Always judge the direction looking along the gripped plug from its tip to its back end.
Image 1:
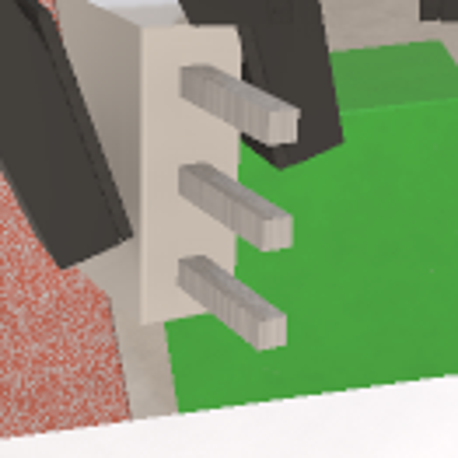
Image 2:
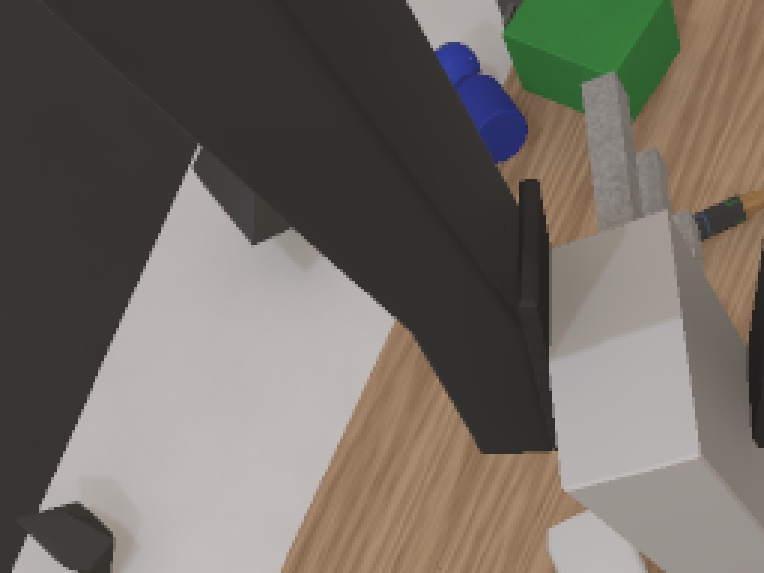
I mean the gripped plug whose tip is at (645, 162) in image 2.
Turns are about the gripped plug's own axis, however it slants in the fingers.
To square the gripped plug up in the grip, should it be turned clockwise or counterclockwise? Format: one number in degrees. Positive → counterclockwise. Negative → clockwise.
19
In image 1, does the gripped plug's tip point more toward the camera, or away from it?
Toward
